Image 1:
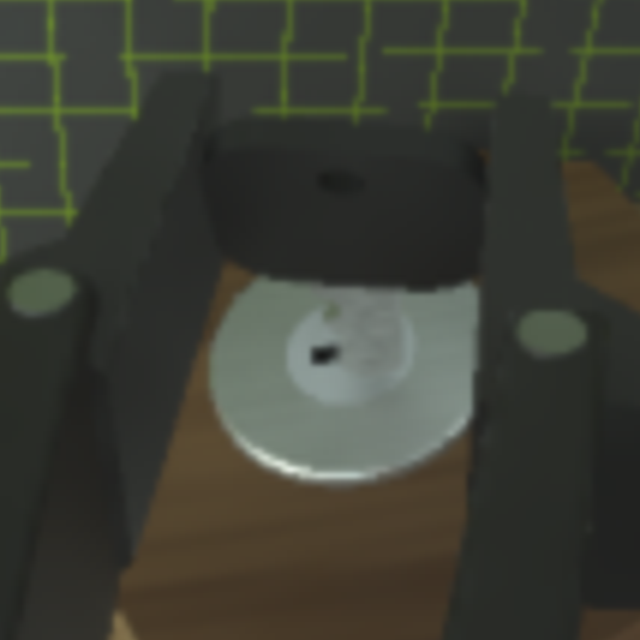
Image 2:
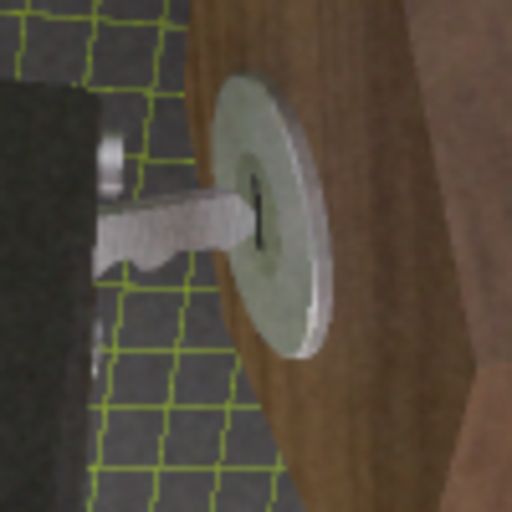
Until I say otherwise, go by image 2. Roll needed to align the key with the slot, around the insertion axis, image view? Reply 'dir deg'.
ccw 13

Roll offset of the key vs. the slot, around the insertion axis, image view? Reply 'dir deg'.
cw 13

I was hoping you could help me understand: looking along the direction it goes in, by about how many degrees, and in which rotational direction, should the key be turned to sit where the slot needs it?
13° counterclockwise

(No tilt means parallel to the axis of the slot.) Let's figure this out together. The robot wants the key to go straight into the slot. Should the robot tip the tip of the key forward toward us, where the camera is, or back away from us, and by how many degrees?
Forward toward us, 12 degrees.

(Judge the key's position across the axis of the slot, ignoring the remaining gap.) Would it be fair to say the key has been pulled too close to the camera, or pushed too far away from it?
pulled
